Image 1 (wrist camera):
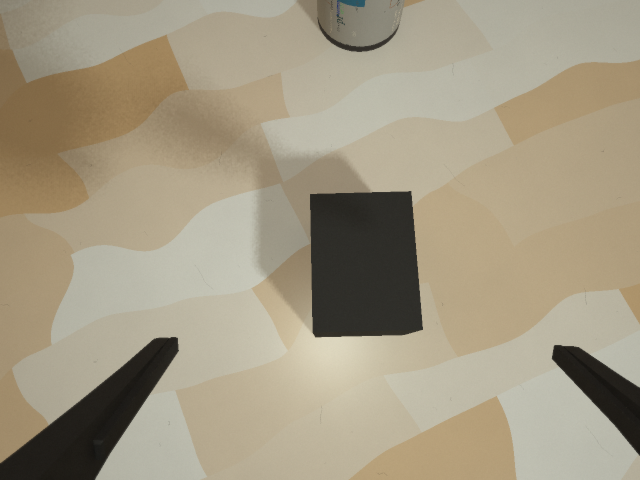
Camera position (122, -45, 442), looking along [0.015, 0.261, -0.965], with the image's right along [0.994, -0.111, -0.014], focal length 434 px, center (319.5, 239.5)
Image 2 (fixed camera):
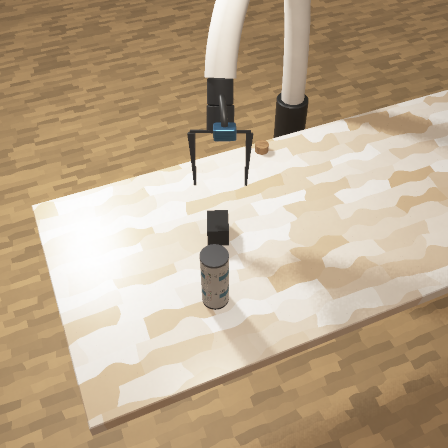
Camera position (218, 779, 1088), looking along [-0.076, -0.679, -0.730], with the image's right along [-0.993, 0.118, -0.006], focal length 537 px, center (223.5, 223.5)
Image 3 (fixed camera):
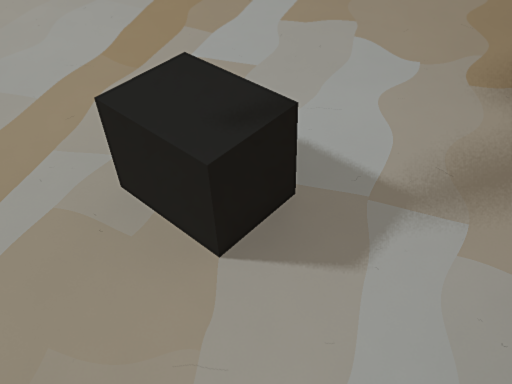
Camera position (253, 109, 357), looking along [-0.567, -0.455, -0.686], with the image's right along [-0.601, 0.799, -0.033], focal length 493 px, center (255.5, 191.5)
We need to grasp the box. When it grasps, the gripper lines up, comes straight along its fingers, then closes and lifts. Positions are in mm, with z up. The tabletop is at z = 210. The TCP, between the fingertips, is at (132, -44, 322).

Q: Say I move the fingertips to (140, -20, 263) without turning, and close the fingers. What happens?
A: The fingers miss it, and close on air.

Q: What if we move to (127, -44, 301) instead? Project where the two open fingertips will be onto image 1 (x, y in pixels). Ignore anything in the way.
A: (183, 347) and (500, 354)

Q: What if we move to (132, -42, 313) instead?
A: (188, 336) and (534, 343)

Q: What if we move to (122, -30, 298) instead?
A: (169, 306) and (473, 312)

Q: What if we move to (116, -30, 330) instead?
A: (104, 293) and (489, 300)
